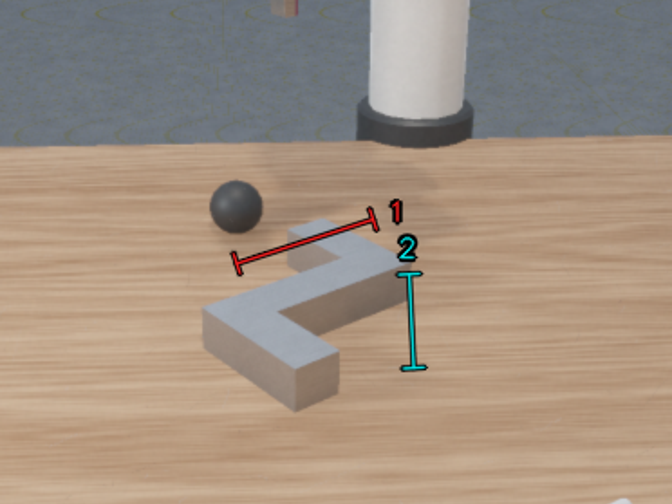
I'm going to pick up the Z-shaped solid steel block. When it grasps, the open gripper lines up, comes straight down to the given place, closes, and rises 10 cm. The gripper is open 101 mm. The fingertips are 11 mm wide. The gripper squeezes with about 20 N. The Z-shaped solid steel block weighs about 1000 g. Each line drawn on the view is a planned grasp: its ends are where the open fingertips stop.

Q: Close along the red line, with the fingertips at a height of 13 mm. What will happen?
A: It swings in the fingers, since they grip too far from its center of mass.
